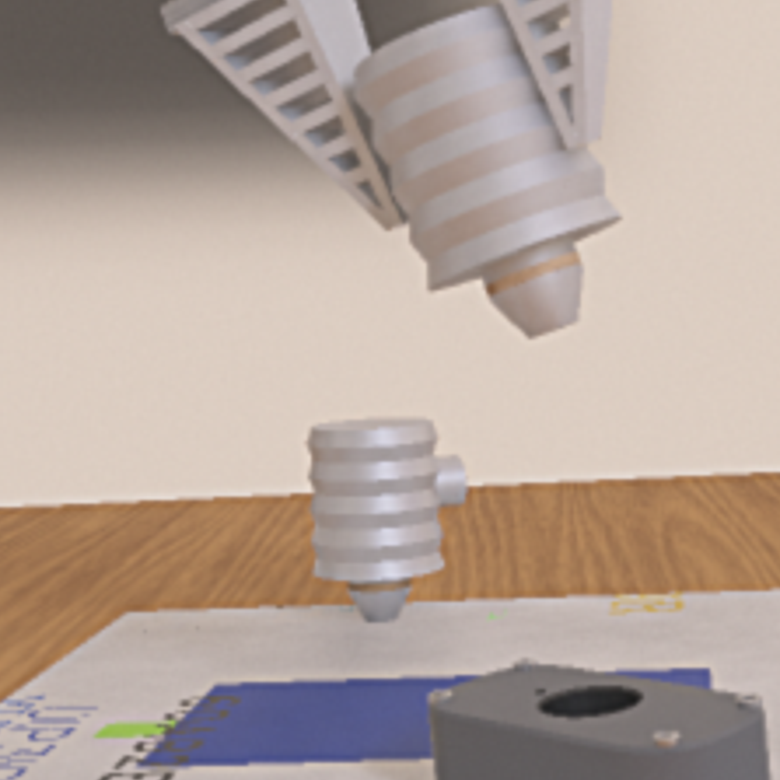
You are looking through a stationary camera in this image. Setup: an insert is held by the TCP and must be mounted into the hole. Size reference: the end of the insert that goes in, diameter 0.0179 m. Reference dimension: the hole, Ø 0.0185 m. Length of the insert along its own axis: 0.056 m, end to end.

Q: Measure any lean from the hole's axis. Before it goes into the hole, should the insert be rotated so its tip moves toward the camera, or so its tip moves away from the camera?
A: It should be rotated so its tip moves away from the camera.

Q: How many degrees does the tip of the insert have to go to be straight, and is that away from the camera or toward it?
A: 8°, away from the camera

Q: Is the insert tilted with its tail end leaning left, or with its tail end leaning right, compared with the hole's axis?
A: left

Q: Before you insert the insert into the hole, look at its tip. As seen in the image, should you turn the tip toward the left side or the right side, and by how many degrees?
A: The left side, 15 degrees

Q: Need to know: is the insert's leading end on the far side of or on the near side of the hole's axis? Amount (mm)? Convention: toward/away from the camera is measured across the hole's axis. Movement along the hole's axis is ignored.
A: Unclear from this view: probably between 9.0 mm to the near side and 1.0 mm to the far side. I'd look again from closer, or from another side.

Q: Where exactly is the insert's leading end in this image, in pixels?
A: (554, 330)

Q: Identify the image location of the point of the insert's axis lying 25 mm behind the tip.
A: (504, 200)

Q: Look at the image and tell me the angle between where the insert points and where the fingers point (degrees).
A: 0 degrees

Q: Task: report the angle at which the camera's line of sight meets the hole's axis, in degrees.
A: 73 degrees

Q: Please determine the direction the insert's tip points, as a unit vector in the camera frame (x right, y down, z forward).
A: [0.35, 0.93, -0.02]

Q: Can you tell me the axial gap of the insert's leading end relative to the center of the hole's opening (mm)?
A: 70.0 mm

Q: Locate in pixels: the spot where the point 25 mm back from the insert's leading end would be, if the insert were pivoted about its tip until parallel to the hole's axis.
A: (540, 191)

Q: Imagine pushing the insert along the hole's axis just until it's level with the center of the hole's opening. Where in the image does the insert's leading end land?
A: (589, 709)

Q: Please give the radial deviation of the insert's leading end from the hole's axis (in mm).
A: 5.0 mm
